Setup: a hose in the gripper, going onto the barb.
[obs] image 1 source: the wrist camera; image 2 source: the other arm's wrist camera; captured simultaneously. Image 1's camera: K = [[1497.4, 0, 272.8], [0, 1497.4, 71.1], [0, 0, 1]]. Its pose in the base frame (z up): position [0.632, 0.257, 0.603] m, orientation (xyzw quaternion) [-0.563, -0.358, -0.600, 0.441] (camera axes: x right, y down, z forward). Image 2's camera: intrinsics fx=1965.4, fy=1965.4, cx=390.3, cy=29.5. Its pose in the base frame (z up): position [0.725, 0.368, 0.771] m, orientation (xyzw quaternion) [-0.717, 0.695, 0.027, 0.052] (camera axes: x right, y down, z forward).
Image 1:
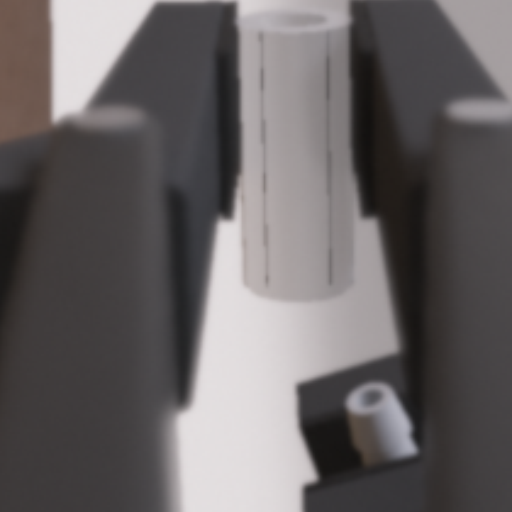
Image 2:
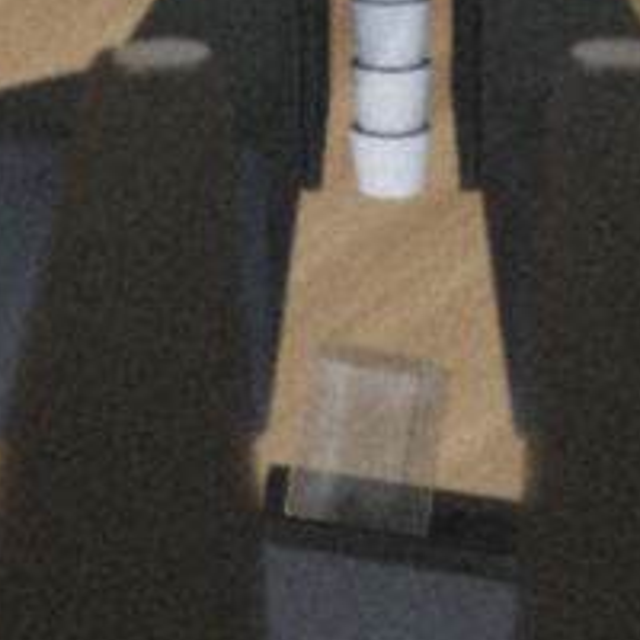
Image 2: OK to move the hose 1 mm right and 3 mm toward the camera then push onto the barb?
No. Swing the hose's tail end 9° right and 16° away from the camera, pivoting on its leading end. Then make that move, and slide it straight on.
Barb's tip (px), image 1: [369, 398]
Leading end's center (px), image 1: [298, 282]
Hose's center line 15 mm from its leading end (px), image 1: [296, 135]
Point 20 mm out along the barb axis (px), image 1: [311, 233]
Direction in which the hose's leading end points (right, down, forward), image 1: [0.02, 0.97, 0.24]
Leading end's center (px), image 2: [381, 358]
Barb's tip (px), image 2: [390, 186]
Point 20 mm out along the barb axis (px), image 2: [390, 437]
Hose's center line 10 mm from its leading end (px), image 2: [361, 488]
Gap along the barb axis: 15 mm
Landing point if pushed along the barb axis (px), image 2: [381, 174]
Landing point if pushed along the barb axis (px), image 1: [341, 401]
